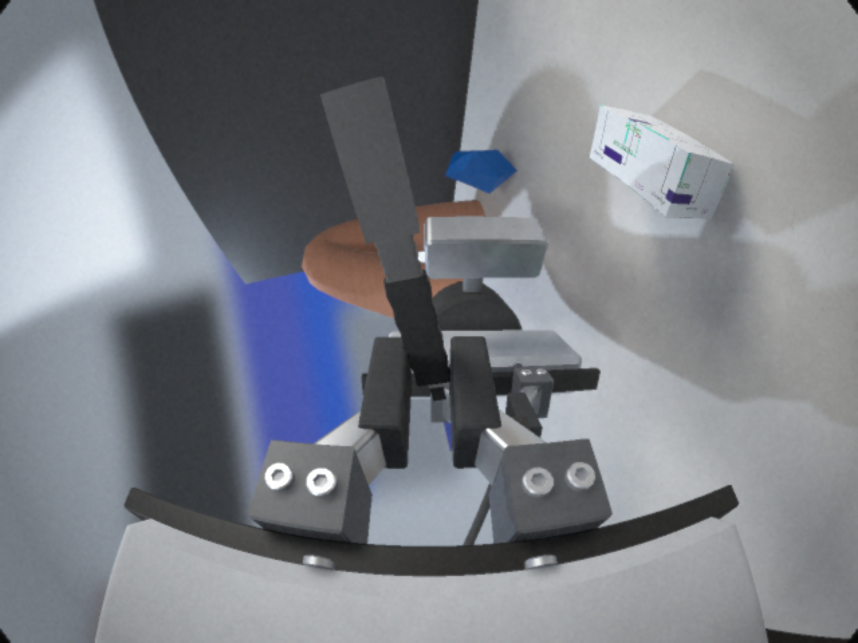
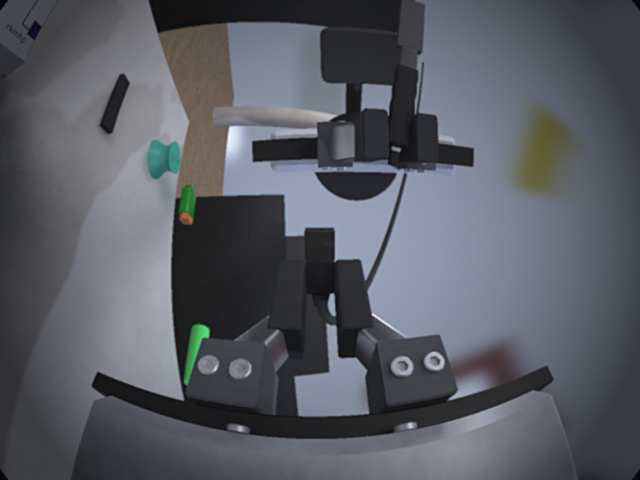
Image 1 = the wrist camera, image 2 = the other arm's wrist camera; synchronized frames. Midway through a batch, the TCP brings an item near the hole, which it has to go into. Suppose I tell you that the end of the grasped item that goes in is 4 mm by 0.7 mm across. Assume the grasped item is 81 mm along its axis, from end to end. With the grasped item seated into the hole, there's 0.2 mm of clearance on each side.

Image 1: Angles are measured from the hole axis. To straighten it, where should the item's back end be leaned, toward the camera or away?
It should be leaned away from the camera.

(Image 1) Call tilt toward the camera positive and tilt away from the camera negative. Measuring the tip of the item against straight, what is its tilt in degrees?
-4°

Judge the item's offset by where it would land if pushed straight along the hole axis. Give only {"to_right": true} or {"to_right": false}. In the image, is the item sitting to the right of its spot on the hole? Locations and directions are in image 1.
{"to_right": false}

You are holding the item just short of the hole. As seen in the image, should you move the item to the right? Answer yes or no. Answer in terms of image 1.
Yes

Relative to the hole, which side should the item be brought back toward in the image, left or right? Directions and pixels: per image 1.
Right

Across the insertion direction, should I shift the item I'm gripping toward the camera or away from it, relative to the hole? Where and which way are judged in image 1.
I should shift it away from the camera.

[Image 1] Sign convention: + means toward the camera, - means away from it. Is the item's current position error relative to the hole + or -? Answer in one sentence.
The error is +.

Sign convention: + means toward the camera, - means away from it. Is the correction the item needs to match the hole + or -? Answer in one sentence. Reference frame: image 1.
The correction is -.

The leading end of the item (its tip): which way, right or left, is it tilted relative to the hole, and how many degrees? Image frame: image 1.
Right, 10°

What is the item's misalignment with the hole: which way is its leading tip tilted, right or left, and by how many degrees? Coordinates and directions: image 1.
Right, 10 degrees

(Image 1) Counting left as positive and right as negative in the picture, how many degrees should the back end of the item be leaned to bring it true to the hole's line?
-10°
